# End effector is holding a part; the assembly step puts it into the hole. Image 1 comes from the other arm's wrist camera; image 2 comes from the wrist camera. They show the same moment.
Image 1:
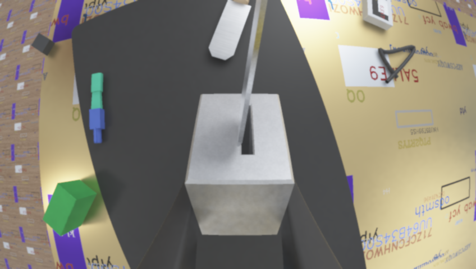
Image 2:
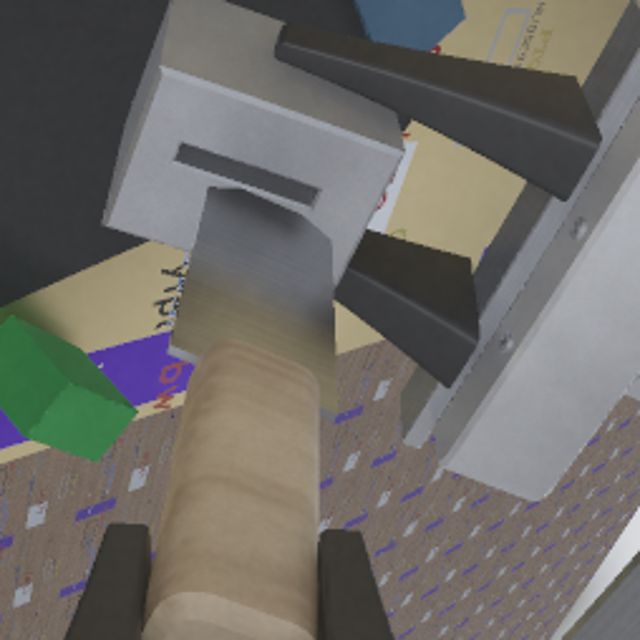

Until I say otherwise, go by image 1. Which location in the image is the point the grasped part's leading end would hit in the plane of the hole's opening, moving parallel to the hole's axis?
x=238, y=137

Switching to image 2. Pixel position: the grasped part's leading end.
x=270, y=202

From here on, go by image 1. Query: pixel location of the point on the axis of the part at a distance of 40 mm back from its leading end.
x=254, y=39

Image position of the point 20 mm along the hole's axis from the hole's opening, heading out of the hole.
x=247, y=87

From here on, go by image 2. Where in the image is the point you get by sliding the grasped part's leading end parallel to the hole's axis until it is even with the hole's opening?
x=270, y=198

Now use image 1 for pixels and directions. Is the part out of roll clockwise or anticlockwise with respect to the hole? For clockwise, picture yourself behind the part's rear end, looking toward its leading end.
clockwise

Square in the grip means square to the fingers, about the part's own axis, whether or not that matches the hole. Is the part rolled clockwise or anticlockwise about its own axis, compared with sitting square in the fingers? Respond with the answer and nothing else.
clockwise

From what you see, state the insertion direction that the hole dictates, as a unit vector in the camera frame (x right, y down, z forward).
[0.00, 0.70, 0.71]

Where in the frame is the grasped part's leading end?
x=238, y=134

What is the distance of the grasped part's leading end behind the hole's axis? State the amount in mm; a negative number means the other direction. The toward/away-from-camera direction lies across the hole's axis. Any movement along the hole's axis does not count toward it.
-6

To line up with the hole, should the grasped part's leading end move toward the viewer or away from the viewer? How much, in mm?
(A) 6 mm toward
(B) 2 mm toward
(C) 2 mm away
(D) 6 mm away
D

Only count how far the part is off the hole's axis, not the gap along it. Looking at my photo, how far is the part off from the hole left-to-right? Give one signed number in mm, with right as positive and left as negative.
-3 mm

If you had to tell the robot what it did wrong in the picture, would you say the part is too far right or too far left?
I'd say it's too far left.

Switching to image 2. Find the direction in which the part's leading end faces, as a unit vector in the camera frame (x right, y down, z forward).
[0.08, -0.53, 0.84]

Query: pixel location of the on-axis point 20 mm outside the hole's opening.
x=245, y=225

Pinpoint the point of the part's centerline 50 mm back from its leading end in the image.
x=260, y=309

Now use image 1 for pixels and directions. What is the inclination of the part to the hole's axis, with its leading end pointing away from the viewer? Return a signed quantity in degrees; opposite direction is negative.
-6

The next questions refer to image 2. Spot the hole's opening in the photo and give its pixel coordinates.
x=246, y=176

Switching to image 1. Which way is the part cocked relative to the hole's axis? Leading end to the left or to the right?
left

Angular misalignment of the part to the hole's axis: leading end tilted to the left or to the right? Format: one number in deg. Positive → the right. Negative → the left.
-7

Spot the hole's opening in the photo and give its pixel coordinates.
x=246, y=126
